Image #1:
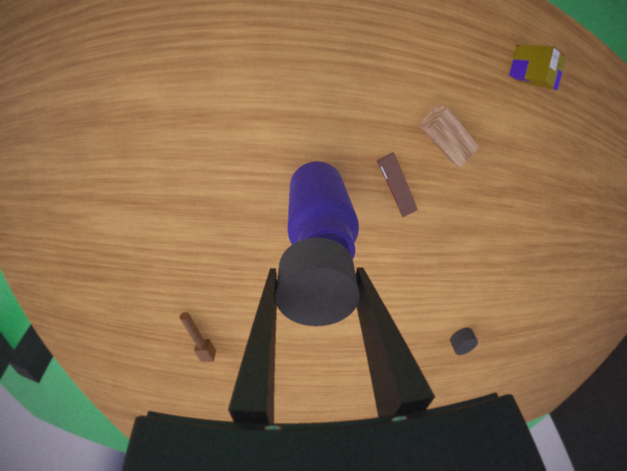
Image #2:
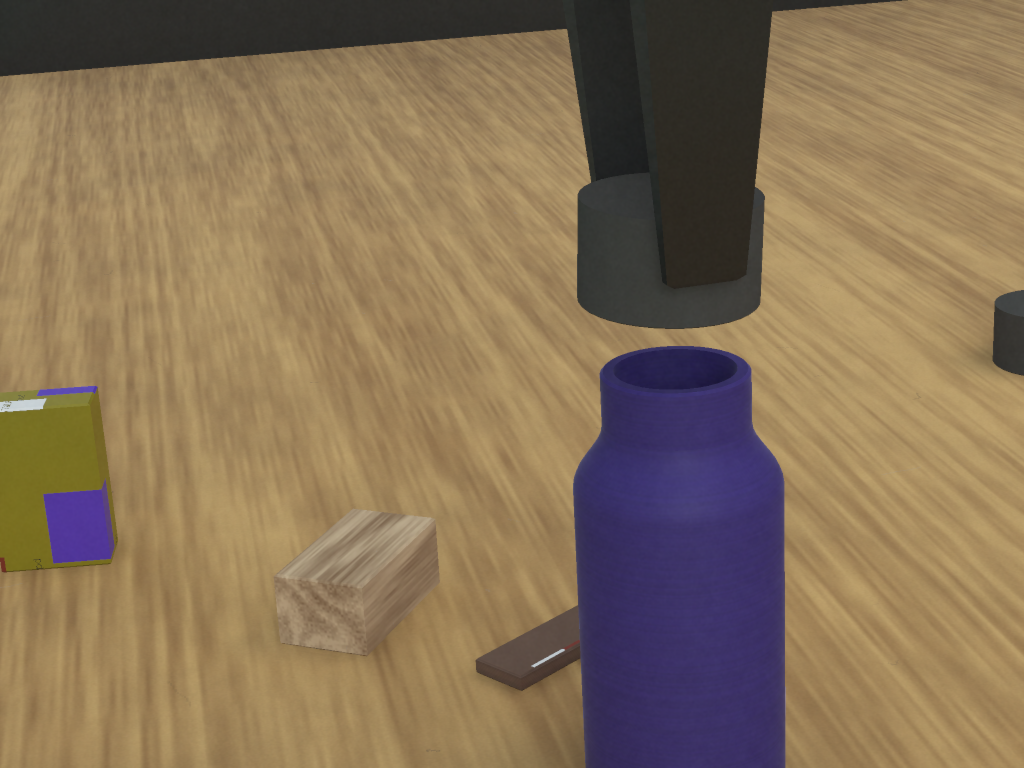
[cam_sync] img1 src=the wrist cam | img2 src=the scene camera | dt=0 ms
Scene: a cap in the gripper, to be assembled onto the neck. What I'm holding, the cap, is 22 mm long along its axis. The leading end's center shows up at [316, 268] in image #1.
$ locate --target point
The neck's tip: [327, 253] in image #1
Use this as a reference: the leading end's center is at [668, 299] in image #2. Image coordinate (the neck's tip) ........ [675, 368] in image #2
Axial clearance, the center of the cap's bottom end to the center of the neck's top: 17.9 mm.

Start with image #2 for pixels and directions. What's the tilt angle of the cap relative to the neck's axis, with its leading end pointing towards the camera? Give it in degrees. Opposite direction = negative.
-1

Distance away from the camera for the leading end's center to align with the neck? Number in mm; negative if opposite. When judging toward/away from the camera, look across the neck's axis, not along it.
8.1

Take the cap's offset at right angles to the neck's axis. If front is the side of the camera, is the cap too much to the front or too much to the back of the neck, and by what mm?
Too much to the front, 8.1 mm.

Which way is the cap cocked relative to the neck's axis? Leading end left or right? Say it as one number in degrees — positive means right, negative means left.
-3

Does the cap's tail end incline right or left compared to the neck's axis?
right

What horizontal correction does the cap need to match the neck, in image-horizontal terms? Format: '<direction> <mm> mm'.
right 1.0 mm

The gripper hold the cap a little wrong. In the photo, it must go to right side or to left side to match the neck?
Right side

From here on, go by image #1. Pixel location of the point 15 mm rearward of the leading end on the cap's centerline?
[317, 289]

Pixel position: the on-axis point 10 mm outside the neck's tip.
[328, 264]

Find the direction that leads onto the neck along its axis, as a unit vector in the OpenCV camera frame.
[-0.05, -0.52, 0.85]

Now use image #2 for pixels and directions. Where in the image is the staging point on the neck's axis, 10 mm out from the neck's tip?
[674, 323]

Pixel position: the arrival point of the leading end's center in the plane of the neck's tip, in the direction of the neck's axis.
[670, 381]

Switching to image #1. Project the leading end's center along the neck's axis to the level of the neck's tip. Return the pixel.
[314, 248]

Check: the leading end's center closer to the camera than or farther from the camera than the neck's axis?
closer

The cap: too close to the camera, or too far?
Too close

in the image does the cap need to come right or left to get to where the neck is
right

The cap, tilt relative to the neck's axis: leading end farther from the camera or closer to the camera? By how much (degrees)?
2° closer

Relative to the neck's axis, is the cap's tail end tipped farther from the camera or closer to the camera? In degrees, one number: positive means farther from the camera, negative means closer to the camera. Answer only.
2
